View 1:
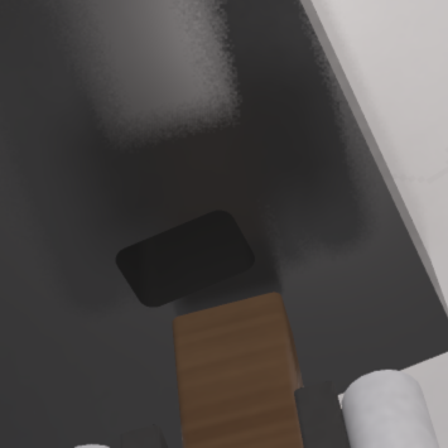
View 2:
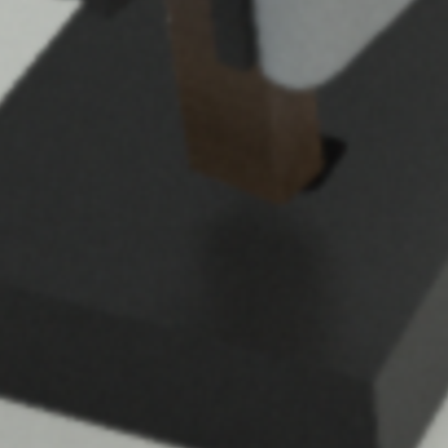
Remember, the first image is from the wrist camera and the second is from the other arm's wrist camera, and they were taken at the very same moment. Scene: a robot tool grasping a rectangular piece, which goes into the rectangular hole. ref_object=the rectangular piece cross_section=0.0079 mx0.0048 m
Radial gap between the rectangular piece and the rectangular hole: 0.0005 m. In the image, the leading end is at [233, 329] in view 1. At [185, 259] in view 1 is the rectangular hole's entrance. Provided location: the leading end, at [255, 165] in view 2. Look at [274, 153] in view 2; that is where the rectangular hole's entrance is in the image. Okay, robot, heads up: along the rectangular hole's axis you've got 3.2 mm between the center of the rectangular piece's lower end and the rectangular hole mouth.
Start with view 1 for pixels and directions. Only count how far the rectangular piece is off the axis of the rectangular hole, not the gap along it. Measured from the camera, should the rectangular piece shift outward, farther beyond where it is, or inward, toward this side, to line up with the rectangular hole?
Inward
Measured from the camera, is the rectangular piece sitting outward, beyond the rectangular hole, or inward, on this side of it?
Outward
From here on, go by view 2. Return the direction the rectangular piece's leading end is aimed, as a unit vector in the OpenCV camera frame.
[0.05, 0.80, 0.60]
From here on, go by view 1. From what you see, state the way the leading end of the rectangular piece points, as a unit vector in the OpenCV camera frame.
[-0.12, -0.53, 0.84]
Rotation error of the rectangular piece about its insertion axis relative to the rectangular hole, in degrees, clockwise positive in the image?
+10
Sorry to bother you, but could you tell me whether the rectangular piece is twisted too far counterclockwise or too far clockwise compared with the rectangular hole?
Clockwise
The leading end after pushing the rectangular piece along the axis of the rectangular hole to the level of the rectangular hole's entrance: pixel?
[229, 300]
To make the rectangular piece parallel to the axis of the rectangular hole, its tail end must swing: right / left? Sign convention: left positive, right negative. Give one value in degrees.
0
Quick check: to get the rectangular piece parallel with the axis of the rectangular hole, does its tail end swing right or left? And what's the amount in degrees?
0°
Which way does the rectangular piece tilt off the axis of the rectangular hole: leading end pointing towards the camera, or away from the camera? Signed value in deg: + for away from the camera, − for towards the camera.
-1
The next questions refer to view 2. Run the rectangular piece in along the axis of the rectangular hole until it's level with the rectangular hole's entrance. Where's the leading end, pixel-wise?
[259, 202]
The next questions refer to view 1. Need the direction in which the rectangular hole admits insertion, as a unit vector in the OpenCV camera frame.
[-0.11, -0.51, 0.85]
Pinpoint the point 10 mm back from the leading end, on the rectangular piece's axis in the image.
[248, 434]
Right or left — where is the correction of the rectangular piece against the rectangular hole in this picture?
Left
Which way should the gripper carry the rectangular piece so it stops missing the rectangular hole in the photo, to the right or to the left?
It should carry it to the left.
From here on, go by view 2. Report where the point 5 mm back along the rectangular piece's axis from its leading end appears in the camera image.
[247, 106]
